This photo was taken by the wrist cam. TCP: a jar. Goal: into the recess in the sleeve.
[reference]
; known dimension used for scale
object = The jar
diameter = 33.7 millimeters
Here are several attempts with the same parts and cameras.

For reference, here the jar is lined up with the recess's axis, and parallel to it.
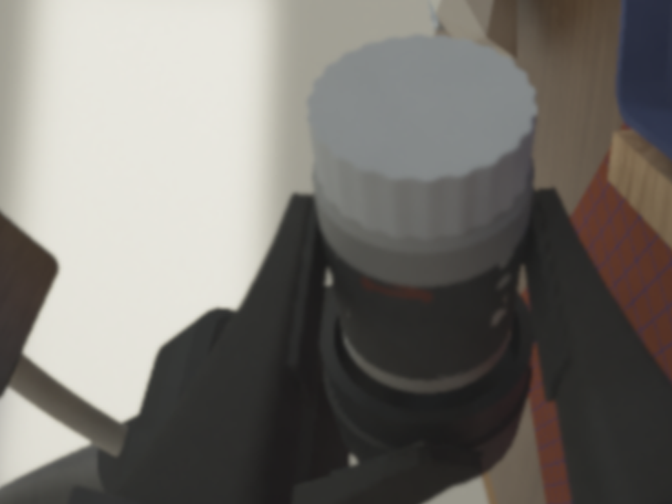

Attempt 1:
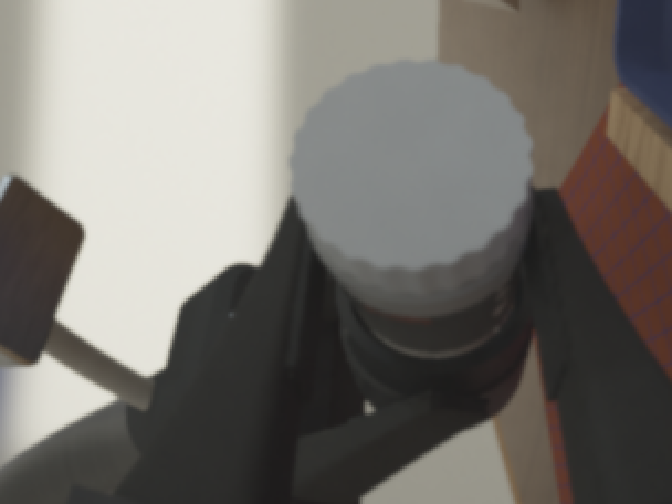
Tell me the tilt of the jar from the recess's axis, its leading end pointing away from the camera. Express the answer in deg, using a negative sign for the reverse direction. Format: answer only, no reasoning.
12.0
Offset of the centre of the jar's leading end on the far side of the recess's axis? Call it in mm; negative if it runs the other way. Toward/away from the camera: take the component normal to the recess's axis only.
-2.4
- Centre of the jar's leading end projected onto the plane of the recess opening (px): x=436, y=294

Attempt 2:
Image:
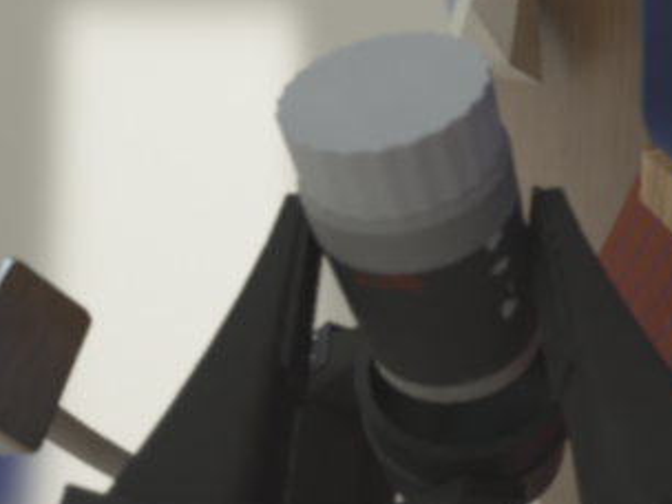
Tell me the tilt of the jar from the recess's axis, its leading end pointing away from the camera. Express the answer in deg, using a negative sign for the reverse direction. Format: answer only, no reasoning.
-4.2
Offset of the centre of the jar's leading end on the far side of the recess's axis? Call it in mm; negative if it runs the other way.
3.2
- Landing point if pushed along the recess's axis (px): x=460, y=354

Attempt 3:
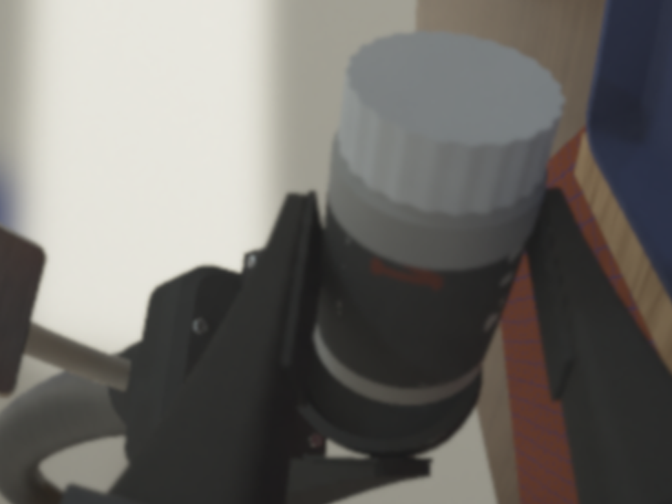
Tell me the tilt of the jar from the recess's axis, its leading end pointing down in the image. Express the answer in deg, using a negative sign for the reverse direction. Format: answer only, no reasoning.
24.5
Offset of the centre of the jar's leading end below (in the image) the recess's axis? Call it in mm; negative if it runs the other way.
-1.4
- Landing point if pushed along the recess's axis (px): x=403, y=355

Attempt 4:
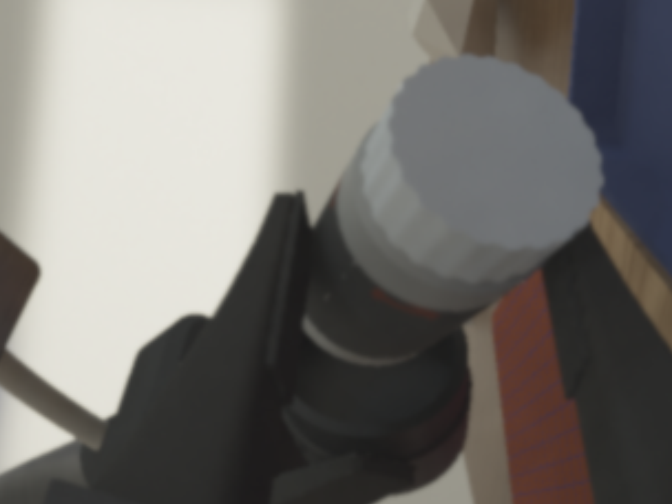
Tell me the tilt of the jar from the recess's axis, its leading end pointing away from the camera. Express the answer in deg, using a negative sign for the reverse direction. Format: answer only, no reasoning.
16.4
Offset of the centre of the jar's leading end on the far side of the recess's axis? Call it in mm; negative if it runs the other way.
6.3
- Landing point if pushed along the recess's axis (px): x=372, y=326

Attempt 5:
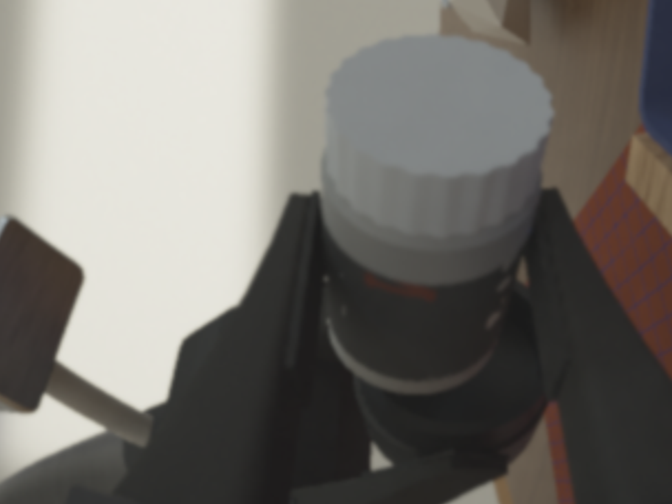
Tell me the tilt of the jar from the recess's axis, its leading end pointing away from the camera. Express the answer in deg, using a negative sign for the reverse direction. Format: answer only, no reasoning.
-5.1
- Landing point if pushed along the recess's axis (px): x=414, y=344

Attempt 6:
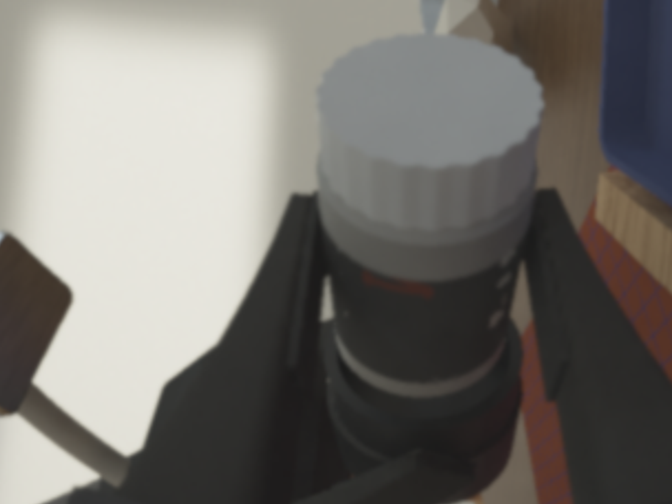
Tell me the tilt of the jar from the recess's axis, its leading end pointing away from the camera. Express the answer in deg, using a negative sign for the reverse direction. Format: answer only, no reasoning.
3.8
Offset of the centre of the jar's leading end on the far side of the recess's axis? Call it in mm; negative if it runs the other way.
-5.3
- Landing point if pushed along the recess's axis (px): x=421, y=367
